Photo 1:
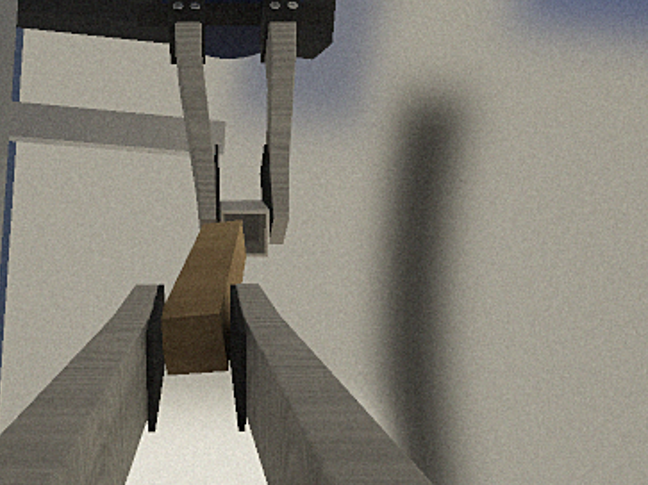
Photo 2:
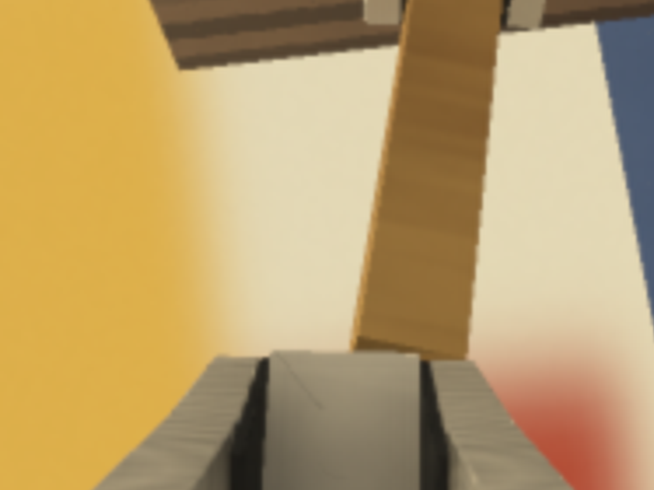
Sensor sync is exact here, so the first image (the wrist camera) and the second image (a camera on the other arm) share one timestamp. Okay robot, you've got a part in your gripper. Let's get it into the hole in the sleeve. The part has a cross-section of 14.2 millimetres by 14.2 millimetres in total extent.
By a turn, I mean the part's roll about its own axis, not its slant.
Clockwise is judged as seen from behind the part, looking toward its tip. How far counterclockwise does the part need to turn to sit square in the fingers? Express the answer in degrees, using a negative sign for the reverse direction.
-8
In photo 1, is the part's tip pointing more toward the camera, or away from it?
away
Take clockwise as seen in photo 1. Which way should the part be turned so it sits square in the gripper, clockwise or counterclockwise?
clockwise
